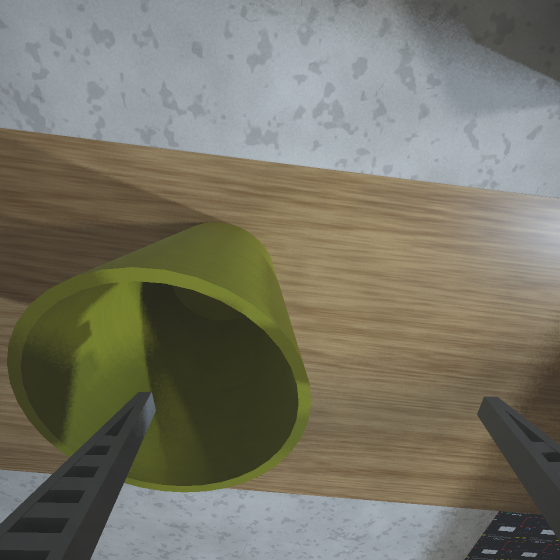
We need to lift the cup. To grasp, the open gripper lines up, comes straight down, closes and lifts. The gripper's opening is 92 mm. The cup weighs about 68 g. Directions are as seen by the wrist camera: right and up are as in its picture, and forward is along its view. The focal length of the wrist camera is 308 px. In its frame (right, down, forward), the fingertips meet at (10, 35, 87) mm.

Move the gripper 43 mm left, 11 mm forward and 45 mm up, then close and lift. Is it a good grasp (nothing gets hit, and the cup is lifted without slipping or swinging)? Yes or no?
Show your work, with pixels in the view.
Open fingertips: (31, 247) and (321, 249)
Their height above the table: 58 mm
Way in: clear.
The fingers overlap it by 28 mm from their tips.
They meet a corner or a slope.
That's too steep for friction to hold.
Answer: No

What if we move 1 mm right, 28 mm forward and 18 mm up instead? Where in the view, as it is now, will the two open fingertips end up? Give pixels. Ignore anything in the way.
(186, 323) and (432, 326)

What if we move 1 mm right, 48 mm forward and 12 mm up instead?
(200, 330) and (409, 332)

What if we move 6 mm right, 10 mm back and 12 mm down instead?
(163, 462) and (530, 467)
